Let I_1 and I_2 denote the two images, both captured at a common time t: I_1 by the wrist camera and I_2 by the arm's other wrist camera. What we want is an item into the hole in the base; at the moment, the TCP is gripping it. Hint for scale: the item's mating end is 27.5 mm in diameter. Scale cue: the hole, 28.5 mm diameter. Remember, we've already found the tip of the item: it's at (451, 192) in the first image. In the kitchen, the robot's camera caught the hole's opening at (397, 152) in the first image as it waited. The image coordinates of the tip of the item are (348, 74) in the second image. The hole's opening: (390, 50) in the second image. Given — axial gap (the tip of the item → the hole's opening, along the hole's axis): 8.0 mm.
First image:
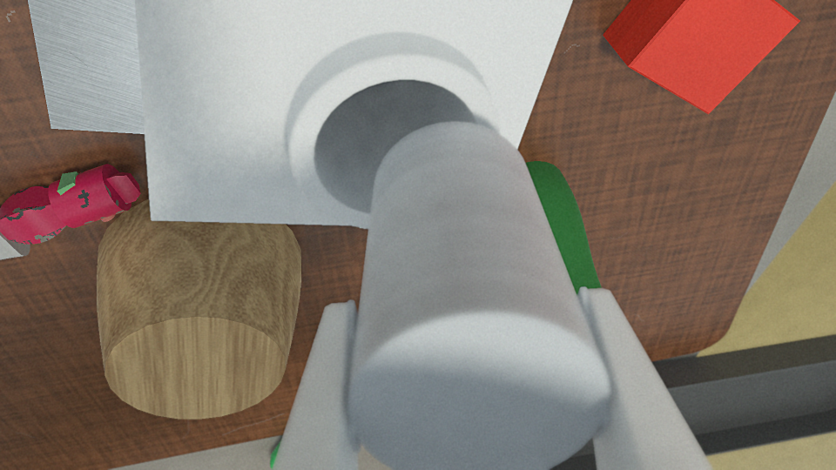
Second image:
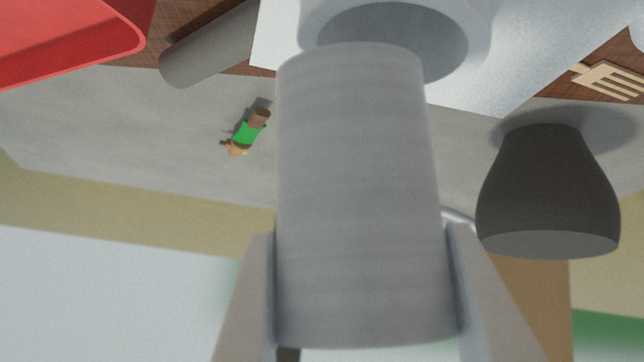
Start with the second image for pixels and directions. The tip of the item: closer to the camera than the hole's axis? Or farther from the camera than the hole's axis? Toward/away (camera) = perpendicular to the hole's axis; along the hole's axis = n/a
closer
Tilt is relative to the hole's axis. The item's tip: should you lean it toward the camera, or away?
away
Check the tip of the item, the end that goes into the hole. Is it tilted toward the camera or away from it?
Toward the camera
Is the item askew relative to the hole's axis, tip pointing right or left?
left
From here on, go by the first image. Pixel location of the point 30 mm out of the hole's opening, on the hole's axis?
(434, 282)
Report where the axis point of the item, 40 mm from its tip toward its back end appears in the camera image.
(474, 373)
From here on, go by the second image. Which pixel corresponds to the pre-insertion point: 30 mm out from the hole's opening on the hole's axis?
(380, 200)
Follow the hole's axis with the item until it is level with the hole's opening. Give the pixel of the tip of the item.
(352, 36)
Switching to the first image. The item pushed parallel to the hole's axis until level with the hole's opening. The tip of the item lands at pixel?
(441, 163)
